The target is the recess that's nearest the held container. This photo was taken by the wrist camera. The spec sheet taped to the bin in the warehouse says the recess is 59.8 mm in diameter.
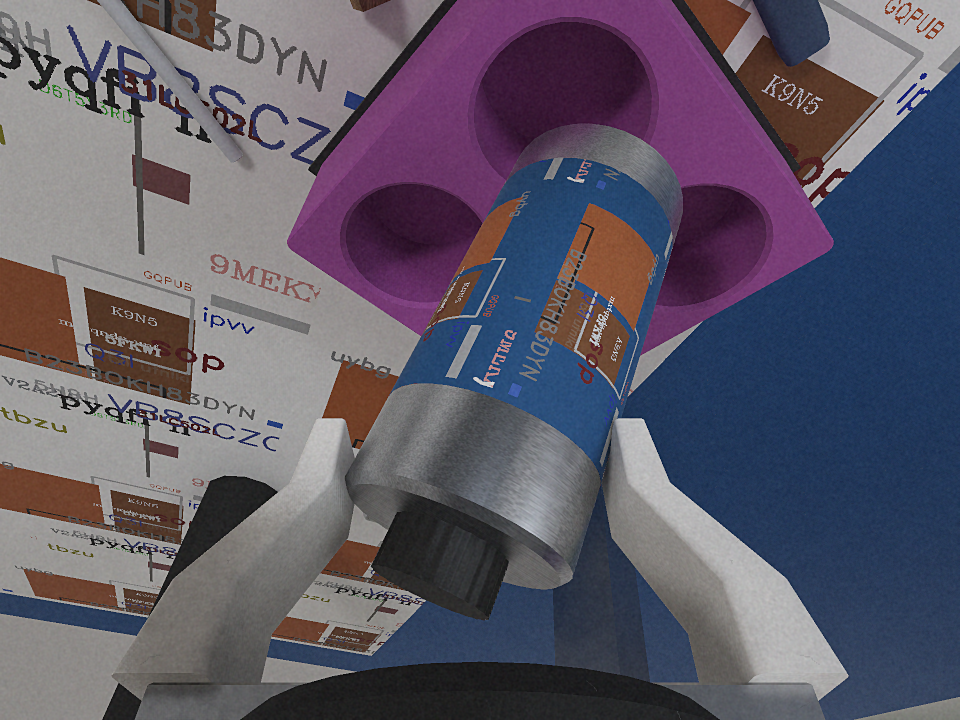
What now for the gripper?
Tilt the held container's tail end 21° right and 6° toward the camera, pivoting on its leading end. Move the held container 7.8 mm left and 13.3 mm toward the camera. Then guide it straight in.
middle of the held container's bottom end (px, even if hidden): [595, 196]
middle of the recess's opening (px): [561, 121]
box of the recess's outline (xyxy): [474, 25, 652, 198]
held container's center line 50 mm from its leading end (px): [545, 315]
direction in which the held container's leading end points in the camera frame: [0.37, -0.79, 0.48]
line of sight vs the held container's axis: 43°
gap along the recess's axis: 28.2 mm
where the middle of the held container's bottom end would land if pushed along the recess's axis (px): [588, 152]
